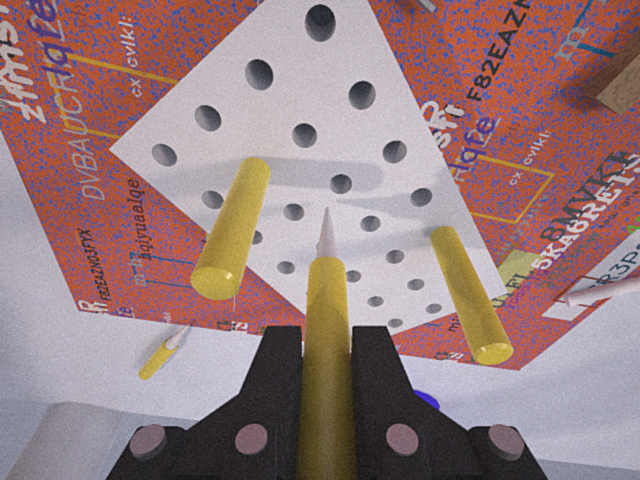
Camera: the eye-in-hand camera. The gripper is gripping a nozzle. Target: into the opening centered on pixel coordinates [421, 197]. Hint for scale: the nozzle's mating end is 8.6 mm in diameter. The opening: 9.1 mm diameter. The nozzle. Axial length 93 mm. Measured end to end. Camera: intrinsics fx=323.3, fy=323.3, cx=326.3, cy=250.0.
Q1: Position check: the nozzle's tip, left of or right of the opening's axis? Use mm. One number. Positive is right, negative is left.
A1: -37.3

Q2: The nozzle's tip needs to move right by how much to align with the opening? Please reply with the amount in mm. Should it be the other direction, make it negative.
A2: 37.3

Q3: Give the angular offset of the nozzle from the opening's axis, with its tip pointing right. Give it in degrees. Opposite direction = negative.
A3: 0

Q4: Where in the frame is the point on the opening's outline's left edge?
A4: (409, 200)

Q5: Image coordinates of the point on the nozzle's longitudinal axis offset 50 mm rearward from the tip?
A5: (327, 309)

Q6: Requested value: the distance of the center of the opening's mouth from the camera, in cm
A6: 13.9 cm

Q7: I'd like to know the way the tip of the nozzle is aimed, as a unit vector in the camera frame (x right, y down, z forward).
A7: [0.00, -0.66, 0.75]

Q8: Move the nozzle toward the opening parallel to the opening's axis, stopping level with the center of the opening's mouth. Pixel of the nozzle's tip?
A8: (327, 200)
